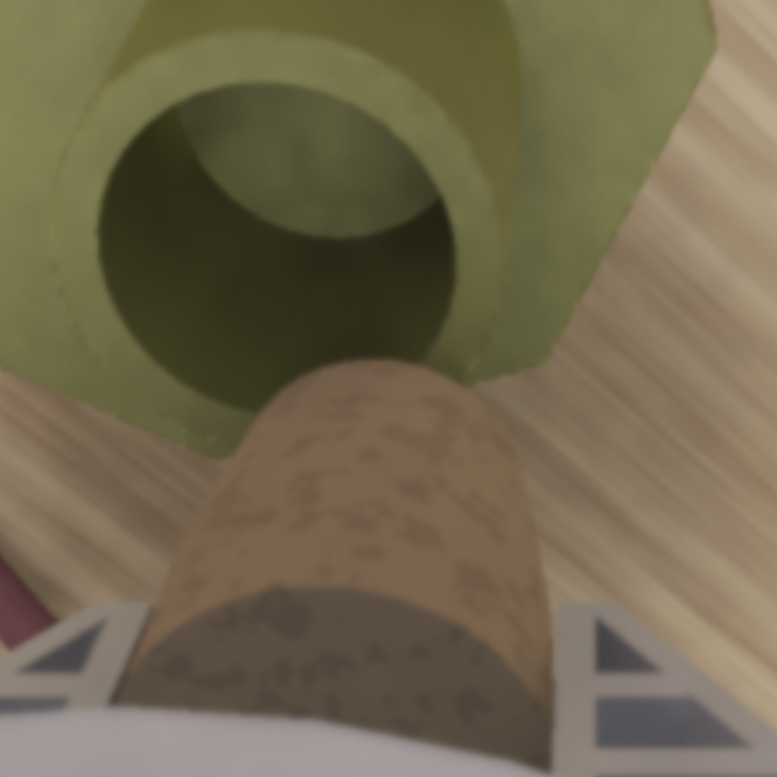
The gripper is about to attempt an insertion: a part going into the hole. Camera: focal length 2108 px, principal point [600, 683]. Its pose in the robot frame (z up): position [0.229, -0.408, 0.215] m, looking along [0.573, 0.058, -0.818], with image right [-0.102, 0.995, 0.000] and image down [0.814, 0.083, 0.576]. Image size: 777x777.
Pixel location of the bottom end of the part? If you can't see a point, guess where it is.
[382, 488]
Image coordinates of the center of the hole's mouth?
[277, 257]
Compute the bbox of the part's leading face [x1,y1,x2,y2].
[240, 360, 523, 607]
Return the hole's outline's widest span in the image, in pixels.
367
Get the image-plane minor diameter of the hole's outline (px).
326
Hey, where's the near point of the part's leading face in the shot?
[413, 365]
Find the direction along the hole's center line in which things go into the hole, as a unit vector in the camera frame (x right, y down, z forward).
[0.00, -0.58, 0.82]
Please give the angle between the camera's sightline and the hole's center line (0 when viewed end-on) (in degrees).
25
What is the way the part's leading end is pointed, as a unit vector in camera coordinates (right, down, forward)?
[0.00, -0.58, 0.82]
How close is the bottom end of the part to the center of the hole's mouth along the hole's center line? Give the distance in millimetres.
10.7 mm
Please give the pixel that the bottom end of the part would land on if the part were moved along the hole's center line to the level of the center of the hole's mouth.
[393, 425]
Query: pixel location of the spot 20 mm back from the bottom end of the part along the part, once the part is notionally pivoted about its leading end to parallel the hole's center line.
[359, 625]
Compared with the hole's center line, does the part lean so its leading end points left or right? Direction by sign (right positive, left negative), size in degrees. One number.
0
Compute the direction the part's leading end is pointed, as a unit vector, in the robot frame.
[0.00, 0.00, -1.00]
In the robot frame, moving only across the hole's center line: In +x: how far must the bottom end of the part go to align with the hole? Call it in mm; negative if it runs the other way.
-14.4
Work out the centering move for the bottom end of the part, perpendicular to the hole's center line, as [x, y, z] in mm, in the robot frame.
[-14.4, -10.0, 0.0]
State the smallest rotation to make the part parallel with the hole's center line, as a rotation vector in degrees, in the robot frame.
[0, 0, 0]
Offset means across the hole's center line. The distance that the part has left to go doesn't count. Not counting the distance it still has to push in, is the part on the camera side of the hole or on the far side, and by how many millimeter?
On the far side, 12.4 mm.
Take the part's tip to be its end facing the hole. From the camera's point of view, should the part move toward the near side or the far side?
Toward the near side.
